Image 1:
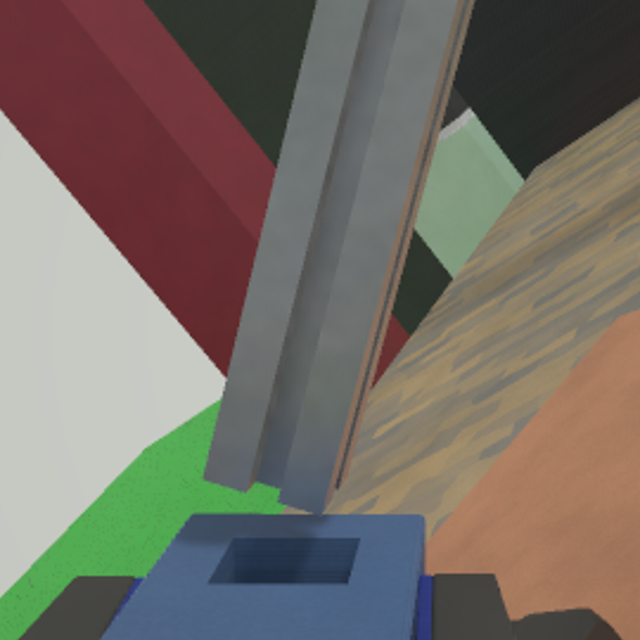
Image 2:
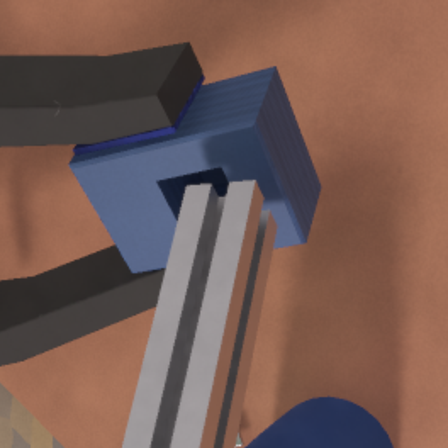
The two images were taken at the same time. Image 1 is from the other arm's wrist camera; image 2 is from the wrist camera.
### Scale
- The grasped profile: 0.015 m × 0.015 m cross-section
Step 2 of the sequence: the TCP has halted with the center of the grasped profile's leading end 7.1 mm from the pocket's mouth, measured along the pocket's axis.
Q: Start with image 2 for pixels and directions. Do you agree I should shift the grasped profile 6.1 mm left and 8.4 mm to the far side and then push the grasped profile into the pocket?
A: No. Swing the grasped profile's rear end 6.7 degrees left and 14.5 degrees to the near side, pivoting on its tip. Turn it 5.9 degrees counterclockwise, as seen from its rear end. Then make that move, and guide it straight in.
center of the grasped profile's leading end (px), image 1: x=277, y=478
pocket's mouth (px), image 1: x=287, y=560
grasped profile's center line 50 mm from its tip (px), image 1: x=377, y=86
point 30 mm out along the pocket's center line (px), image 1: x=281, y=309
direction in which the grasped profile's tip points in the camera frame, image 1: [-0.27, 0.94, 0.23]
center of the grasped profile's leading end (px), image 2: x=232, y=206
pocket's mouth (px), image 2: x=202, y=204
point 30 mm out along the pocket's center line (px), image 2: x=166, y=295
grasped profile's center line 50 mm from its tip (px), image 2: x=185, y=424
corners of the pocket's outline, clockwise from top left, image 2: x=155, y=181, x=221, y=166, x=248, y=226, x=185, y=238
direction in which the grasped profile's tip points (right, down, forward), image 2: [0.17, -0.90, 0.40]
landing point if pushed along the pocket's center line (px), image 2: x=240, y=185
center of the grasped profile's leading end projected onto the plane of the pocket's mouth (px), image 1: x=279, y=532
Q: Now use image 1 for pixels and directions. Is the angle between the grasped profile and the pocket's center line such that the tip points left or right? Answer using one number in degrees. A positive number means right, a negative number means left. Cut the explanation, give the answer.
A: -14.6
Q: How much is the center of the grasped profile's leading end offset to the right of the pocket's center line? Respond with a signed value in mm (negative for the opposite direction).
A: -0.9
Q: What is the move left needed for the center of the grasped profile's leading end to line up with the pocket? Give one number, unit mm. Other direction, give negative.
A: -0.9
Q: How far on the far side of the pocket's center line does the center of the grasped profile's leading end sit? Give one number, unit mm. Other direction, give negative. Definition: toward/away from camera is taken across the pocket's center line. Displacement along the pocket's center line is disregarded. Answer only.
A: 10.4
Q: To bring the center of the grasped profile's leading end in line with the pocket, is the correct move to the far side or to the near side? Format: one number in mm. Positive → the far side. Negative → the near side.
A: -10.4
